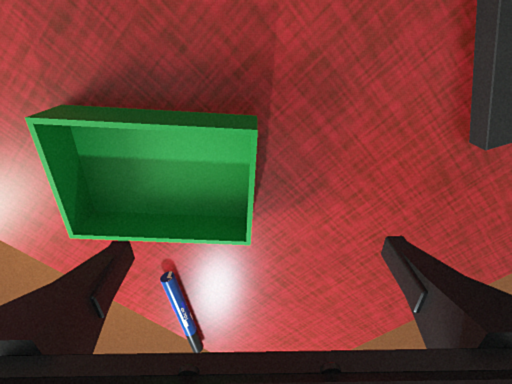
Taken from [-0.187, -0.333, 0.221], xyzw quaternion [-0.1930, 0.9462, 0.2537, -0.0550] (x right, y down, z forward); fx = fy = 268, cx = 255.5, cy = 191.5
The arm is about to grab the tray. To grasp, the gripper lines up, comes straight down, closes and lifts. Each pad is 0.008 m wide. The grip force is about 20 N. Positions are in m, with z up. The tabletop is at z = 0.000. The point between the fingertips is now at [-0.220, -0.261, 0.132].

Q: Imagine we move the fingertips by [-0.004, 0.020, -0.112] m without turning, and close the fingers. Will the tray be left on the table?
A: No
